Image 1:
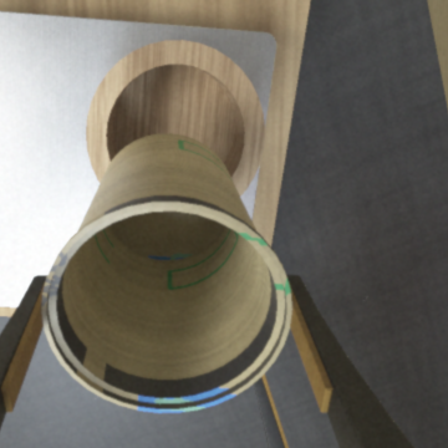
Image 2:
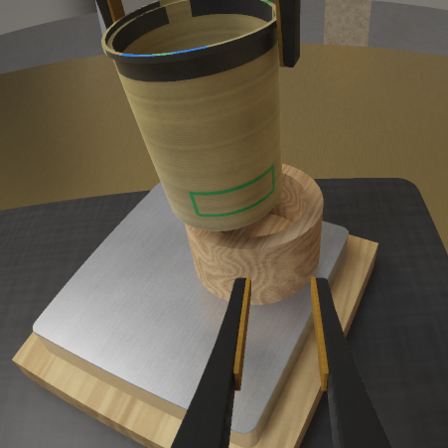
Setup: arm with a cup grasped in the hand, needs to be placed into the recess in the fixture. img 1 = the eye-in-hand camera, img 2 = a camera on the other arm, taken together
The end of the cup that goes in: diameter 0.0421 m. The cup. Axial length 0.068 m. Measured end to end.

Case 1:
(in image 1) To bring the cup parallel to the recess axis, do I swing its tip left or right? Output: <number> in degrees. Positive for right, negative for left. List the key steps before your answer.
Tip at [166, 201]
50 mm back along its center line: [166, 278]
If it were straight, that would be at [168, 255]
The difference has a component of 1.5 px left
At about 4.36 px/mm, that's 1.5 / 4.36 = 0.3 mm
Its tail end leans asin(0.3 / 50) = 0° that way
So: 0
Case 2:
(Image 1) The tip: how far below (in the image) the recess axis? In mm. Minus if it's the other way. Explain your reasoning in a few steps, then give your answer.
Tip at [166, 201], recess at [175, 139]
Gap along the axis ≈ 17.1 mm
Pushed straight in, it lands at [166, 189]
Its miss has a component of 49.7 px toward the bottom of the picture
Scale that way ≈ 3.01 px/mm
Offset = 49.7 / 3.01 = 16.5 mm
So: 16.5
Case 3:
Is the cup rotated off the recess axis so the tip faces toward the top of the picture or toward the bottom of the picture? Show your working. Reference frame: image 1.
Tip at [166, 201]
50 mm back along its center line: [166, 278]
If it were straight, that would be at [168, 255]
The difference has a component of 23.6 px toward the bottom of the picture
At about 4.09 px/mm, that's 23.6 / 4.09 = 5.8 mm
Its tail end leans asin(5.8 / 50) = 7° that way, so its tip points toward the top of the picture
So: up
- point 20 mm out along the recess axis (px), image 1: [176, 148]
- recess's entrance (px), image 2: [252, 199]
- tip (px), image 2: [225, 188]
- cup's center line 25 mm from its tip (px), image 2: [214, 134]
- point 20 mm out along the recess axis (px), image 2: [249, 159]
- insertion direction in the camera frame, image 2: [0.01, 0.62, 0.78]
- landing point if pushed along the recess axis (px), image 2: [229, 222]
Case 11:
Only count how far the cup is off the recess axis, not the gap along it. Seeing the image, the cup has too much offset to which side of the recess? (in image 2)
The left
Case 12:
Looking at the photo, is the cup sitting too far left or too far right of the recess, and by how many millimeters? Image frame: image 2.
Too far left, 10.1 mm
